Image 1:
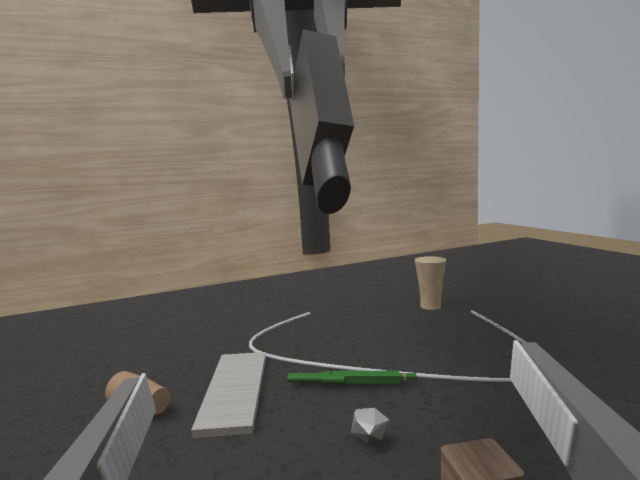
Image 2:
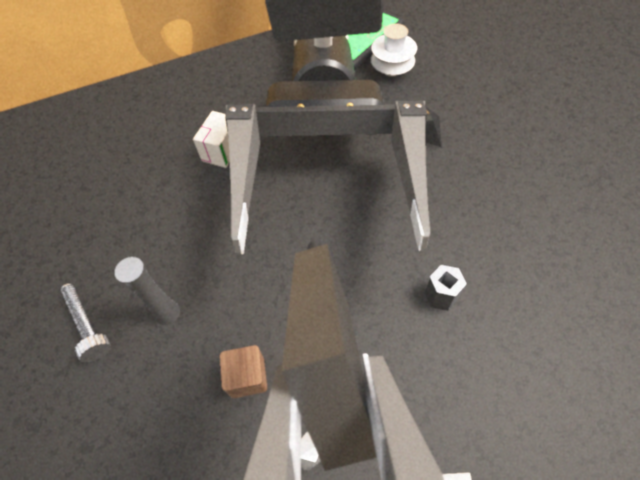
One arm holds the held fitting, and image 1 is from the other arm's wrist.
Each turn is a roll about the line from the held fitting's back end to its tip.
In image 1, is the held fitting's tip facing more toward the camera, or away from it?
toward

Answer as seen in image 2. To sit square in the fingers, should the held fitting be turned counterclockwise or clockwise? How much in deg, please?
13.0° clockwise

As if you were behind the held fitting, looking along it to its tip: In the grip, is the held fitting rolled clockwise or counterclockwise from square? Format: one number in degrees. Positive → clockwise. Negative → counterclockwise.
-13.0
